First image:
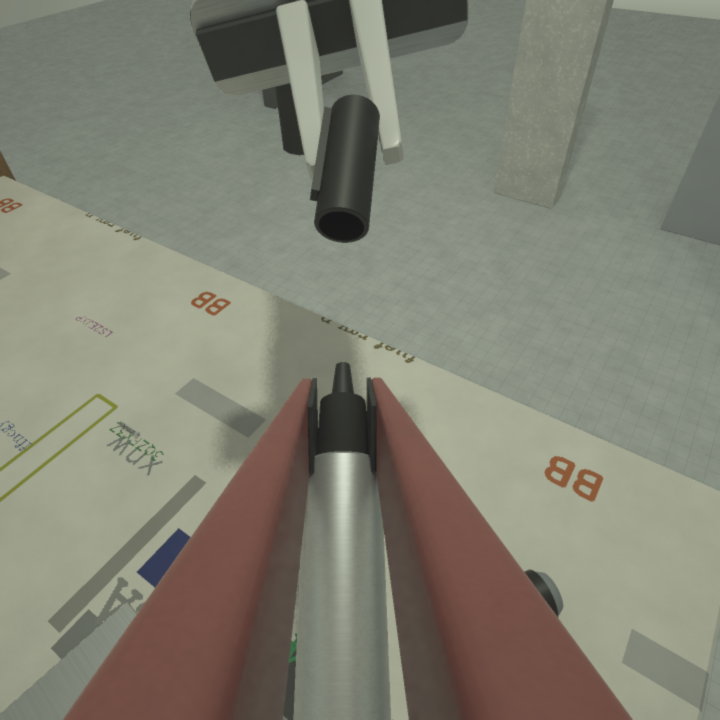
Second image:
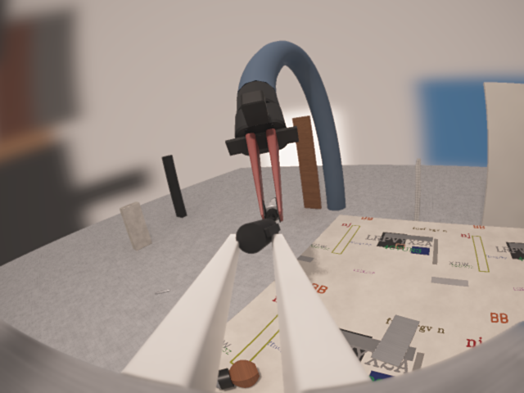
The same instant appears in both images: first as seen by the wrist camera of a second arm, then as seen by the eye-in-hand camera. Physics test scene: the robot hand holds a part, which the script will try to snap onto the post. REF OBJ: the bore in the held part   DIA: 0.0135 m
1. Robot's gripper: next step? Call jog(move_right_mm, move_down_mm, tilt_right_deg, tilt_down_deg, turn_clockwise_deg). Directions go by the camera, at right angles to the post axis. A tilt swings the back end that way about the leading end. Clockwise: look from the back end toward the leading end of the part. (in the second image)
jog(-0.5, 0.2, 7, 7, 0)
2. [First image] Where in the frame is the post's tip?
(342,365)
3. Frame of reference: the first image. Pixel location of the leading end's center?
(341,226)
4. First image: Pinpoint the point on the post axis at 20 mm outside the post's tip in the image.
(342,301)
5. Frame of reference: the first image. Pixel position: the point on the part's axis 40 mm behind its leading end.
(353,127)
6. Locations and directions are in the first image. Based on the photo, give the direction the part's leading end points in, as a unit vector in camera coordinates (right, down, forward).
[-0.09, 0.91, -0.41]
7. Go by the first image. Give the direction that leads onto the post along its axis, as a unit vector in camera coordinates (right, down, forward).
[0.01, 0.85, -0.53]
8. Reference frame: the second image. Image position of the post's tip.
(271,218)
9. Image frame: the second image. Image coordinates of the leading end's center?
(267,230)
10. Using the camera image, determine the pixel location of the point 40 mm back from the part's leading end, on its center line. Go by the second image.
(252,237)
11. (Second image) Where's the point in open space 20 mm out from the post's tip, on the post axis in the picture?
(269,222)
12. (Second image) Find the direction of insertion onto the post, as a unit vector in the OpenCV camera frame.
[0.10, -0.08, 0.99]
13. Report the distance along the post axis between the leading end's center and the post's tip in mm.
47.9 mm
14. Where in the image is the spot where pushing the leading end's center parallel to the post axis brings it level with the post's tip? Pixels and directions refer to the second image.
(271,218)
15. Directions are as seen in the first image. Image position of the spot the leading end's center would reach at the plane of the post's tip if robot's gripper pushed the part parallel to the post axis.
(340,365)
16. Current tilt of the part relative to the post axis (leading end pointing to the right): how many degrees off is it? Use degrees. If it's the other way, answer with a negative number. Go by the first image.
-6
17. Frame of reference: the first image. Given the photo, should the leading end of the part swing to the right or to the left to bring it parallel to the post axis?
Right
